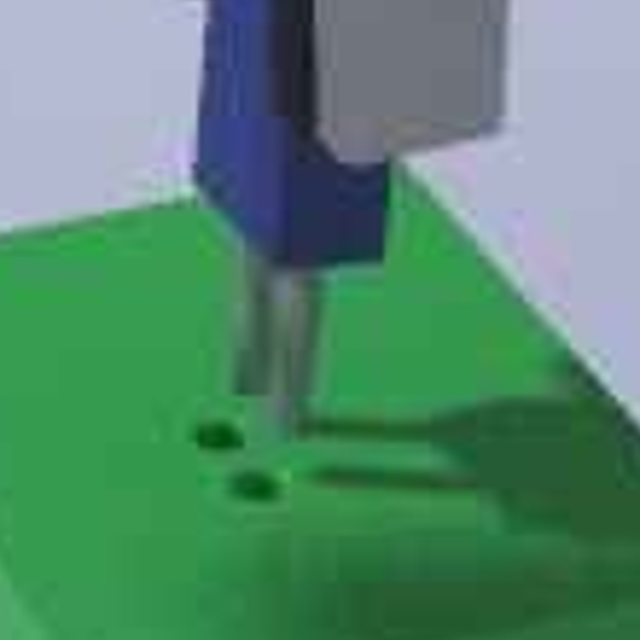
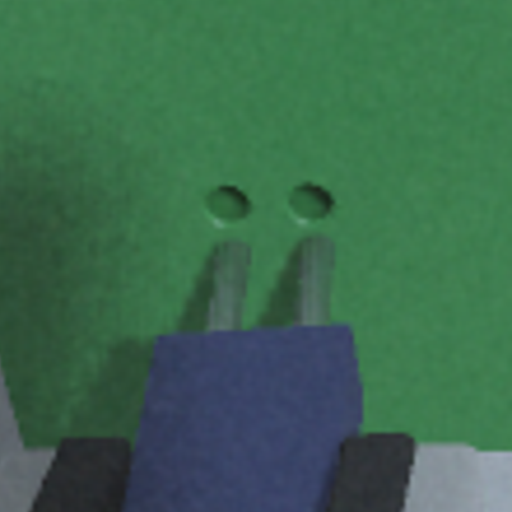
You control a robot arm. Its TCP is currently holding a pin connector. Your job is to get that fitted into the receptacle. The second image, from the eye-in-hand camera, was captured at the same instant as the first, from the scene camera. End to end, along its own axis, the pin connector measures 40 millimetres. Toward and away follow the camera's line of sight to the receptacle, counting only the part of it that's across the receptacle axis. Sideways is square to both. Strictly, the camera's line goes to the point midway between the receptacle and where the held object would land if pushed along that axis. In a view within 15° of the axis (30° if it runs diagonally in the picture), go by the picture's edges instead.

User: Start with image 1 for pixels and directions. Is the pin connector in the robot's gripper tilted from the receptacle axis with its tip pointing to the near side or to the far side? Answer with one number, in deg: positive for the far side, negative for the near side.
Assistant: -6
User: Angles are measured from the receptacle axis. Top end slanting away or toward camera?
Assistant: away
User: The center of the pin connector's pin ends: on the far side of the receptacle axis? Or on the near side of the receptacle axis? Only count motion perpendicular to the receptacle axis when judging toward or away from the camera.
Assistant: far side
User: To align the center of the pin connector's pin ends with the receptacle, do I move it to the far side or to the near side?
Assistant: near side
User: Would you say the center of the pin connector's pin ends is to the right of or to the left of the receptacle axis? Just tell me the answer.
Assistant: right
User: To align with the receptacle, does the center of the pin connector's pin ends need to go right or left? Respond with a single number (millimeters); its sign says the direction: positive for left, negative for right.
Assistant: 2
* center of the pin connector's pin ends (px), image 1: [268, 409]
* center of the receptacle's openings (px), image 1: [240, 459]
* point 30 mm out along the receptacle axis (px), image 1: [237, 119]
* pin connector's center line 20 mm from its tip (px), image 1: [291, 174]
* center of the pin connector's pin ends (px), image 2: [277, 249]
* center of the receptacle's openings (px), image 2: [268, 205]
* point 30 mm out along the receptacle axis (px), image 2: [207, 399]
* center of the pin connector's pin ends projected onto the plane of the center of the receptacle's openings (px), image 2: [283, 230]
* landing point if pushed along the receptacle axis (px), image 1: [269, 445]
